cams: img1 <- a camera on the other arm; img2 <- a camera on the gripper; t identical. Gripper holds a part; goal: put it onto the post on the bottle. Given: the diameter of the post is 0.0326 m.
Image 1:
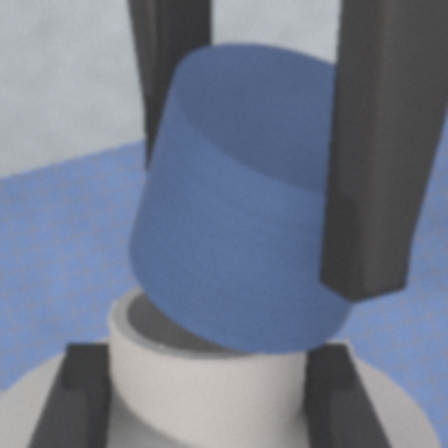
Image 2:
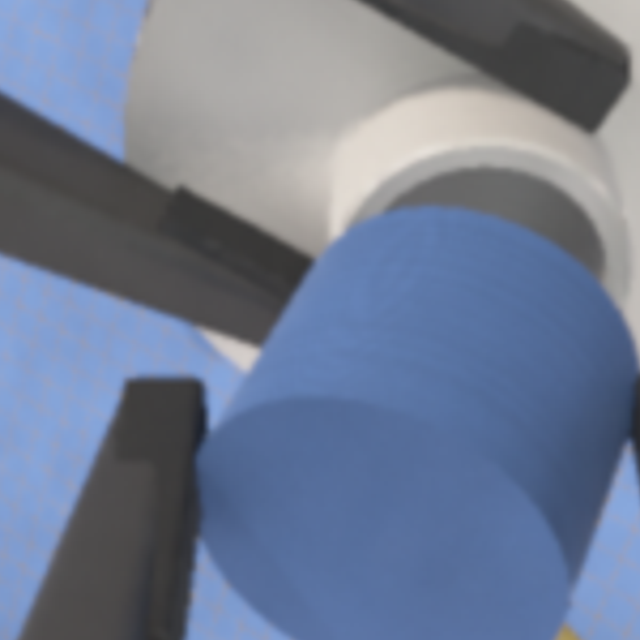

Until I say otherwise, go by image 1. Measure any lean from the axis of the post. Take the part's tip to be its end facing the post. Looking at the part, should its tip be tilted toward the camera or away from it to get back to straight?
toward
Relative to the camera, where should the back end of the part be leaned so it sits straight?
Away from the camera
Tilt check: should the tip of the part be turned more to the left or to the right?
right
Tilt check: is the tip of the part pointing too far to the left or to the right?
left
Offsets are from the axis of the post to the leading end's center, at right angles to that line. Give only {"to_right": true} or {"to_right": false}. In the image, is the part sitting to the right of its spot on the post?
{"to_right": true}
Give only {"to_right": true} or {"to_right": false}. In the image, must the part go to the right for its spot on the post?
{"to_right": false}
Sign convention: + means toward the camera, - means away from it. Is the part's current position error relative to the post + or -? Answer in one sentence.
The error is -.
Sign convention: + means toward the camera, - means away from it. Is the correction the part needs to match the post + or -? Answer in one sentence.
The correction is +.
